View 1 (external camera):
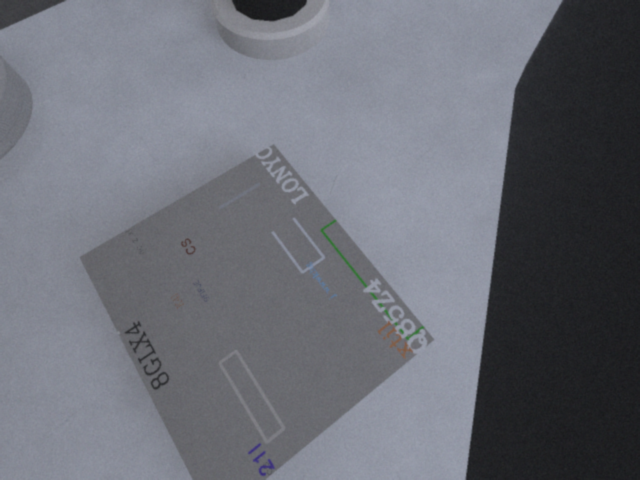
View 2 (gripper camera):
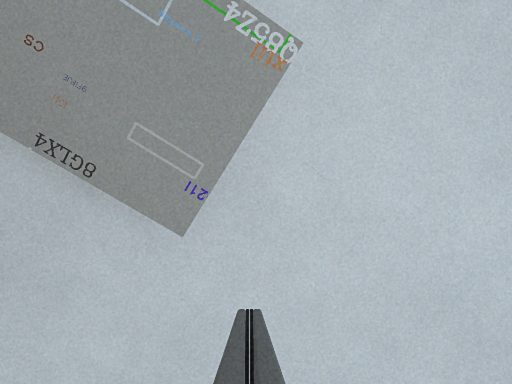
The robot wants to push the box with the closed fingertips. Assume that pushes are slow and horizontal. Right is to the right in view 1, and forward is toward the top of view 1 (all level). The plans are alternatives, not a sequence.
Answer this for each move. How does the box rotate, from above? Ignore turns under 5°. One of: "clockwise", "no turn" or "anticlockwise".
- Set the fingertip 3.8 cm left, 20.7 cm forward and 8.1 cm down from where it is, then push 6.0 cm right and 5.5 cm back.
clockwise
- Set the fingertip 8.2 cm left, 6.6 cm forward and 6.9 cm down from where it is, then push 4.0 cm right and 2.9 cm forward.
no turn
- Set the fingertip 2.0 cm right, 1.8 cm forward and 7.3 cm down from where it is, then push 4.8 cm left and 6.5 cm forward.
clockwise
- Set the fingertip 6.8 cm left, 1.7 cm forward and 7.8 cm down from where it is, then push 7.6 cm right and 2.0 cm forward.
anticlockwise
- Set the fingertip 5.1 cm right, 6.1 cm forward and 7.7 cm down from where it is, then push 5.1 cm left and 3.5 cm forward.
no turn
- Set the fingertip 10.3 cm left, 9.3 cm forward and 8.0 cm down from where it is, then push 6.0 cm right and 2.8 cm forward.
clockwise
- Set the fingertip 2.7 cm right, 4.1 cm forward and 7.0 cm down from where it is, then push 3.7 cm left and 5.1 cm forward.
no turn
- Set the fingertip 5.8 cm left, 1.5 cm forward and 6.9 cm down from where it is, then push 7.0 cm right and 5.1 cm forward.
anticlockwise
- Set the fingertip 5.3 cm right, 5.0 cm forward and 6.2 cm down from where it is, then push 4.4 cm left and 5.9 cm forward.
anticlockwise
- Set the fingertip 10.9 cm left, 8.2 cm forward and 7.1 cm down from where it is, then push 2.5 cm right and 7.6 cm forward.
clockwise
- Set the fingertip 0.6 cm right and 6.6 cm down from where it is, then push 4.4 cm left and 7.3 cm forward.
clockwise
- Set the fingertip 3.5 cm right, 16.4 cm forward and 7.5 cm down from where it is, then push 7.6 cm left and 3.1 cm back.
anticlockwise
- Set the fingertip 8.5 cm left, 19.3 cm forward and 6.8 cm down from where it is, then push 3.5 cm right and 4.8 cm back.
no turn
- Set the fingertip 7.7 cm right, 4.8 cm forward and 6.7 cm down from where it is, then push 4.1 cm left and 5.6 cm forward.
anticlockwise
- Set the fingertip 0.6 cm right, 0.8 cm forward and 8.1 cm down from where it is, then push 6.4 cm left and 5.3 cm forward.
clockwise
